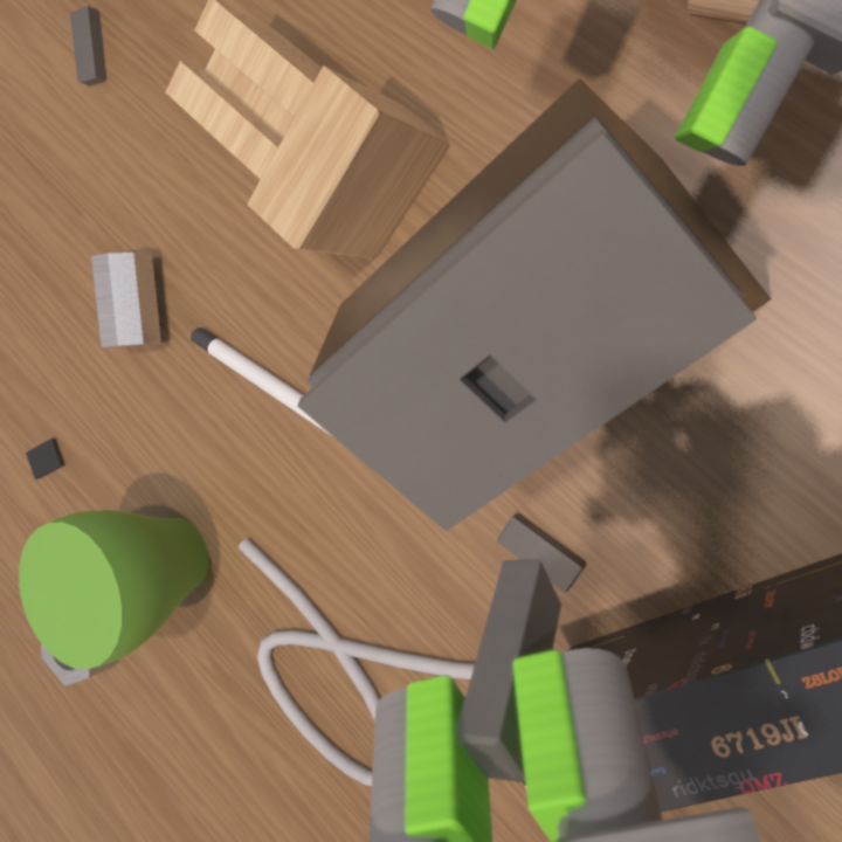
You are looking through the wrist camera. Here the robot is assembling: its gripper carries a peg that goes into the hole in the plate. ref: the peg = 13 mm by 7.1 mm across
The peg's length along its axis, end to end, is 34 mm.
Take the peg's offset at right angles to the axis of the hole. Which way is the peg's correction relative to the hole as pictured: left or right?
Left

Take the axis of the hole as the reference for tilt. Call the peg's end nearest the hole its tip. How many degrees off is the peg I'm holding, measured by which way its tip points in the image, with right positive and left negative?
12.3°

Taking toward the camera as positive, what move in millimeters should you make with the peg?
17.1 mm

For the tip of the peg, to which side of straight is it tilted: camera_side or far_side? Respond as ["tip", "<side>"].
["tip", "camera_side"]

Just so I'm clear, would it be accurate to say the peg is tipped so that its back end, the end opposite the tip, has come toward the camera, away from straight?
No

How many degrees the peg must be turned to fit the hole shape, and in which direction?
23.4° counterclockwise

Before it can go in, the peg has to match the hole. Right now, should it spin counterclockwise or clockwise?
counterclockwise
